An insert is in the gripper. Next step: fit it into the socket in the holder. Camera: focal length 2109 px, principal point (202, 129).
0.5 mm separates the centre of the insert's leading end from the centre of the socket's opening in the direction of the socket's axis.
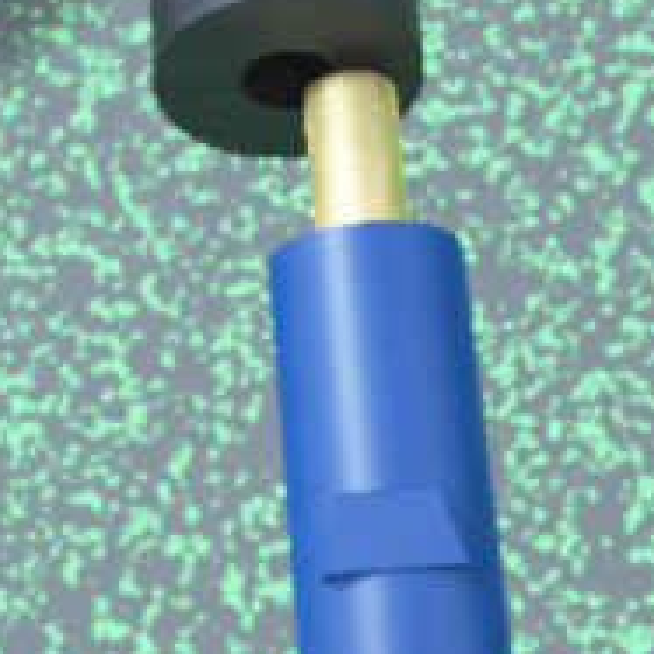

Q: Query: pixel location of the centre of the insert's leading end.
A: (349, 91)
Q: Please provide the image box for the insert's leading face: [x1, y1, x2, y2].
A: [303, 69, 394, 111]
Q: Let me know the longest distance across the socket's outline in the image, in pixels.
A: 96
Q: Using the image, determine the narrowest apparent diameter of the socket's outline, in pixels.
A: 58
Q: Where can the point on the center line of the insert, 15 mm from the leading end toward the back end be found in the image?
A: (379, 401)
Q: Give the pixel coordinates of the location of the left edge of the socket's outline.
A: (240, 84)
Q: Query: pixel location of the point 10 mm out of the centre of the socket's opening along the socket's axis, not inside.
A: (301, 263)
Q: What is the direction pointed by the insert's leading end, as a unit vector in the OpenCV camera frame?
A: [-0.06, -0.90, 0.44]
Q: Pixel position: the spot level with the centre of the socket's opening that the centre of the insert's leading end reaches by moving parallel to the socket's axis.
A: (348, 82)
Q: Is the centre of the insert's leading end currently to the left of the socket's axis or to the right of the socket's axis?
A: Right
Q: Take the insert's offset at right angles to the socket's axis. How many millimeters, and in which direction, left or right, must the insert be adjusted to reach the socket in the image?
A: 2.7 mm, left
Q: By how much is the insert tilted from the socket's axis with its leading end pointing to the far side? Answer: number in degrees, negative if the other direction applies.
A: -10.5
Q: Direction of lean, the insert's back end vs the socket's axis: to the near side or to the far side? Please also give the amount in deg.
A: 10.5° to the far side
